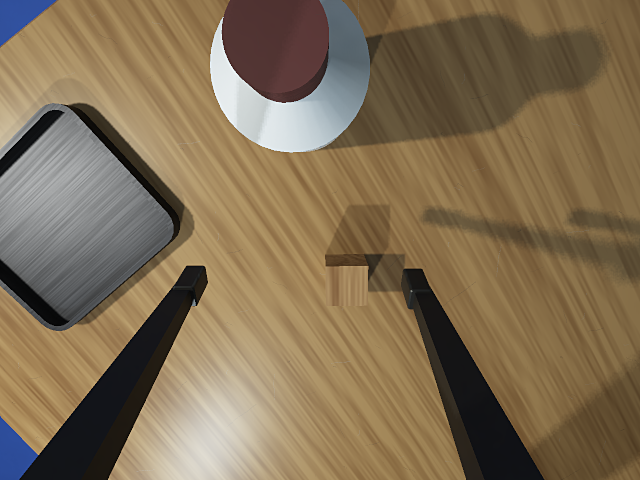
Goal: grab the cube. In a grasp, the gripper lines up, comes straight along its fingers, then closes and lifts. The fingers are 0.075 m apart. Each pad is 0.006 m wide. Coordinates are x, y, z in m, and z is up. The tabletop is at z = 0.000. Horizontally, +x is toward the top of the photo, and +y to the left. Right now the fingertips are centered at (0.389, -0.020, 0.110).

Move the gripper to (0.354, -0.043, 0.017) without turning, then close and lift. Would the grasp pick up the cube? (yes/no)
yes

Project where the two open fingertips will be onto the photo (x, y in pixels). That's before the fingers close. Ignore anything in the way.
(289, 278) and (403, 280)

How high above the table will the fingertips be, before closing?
0.017 m

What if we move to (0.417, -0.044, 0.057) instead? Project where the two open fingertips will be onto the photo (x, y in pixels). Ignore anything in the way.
(280, 189) and (428, 191)

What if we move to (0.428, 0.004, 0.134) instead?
(87, 179) and (341, 182)
